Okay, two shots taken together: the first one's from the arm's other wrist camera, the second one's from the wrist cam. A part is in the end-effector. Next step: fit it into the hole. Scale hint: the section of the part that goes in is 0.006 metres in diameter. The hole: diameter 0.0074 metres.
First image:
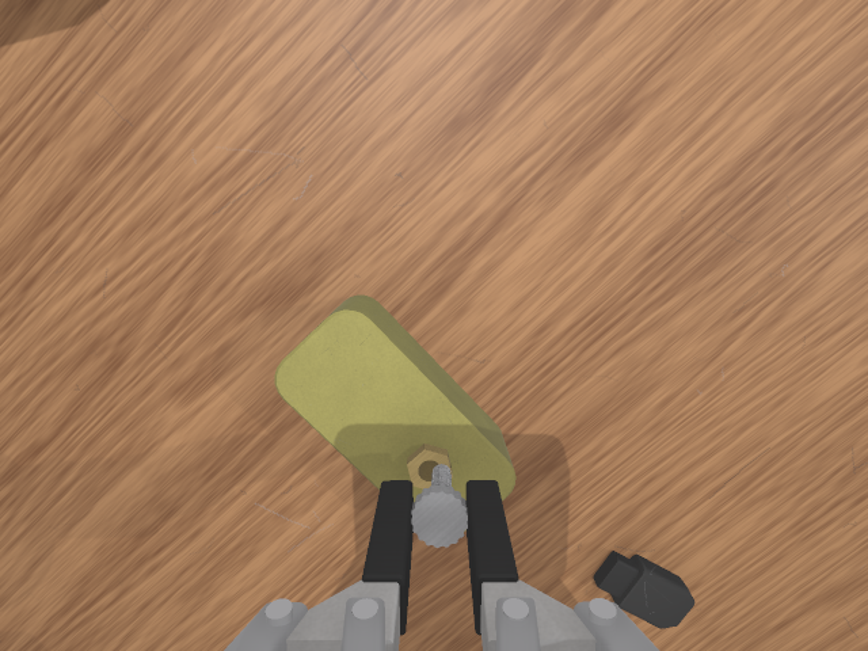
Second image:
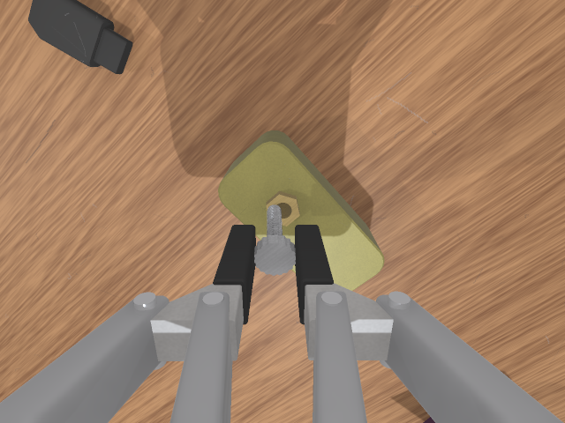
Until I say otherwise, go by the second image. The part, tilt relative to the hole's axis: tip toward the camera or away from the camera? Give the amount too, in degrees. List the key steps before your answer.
If it were straight, the part would be seen about 23° from end-on
It's seen about 32° from end-on
Its back end leans 32 - 23 = 9° away from the camera, so its tip points toward the camera
=> toward, 9°
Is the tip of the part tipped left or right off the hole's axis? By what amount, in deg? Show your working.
Tip at (274, 210)
30 mm back along its center line: (275, 256)
If it were straight, that would be at (271, 245)
The difference has a component of 4.5 px right
At about 2.97 px/mm, that's 4.5 / 2.97 = 1.5 mm
Its back end leans asin(1.5 / 30) = 3° that way, so its tip points left
=> left, 3°
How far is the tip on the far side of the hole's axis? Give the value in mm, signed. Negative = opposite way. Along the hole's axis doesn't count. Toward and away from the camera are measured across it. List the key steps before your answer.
The second image: tip at (274, 210), hole at (283, 210)
The first image: tip at (441, 472), hole at (429, 471)
Let g be the gap along the axis, d the offset away from the second image's camera, and s the offset to the right in the second image
s ≈ -3.7 mm
In the second image it looks -0.1 mm out along the axis: 0.39 g + 0.92 d + 0.03 s = -0.1
In the first image it looks 0.6 mm out along the axis: 0.48 g - 0.87 d - 0.04 s = 0.6
Solving: g = 0.5 mm, d = -0.2 mm
=> -0.2
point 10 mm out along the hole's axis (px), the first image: (430, 488)
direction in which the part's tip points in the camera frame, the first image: [0.03, -0.06, 1.00]
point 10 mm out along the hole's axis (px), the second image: (282, 220)
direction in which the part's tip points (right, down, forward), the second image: [-0.03, -0.53, 0.85]
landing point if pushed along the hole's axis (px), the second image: (274, 209)
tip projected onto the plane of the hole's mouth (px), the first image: (441, 472)
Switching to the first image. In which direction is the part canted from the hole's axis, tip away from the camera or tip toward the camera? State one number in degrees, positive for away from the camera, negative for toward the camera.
9
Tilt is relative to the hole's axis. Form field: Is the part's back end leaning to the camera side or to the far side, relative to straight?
The back end leans 9° to the camera side.
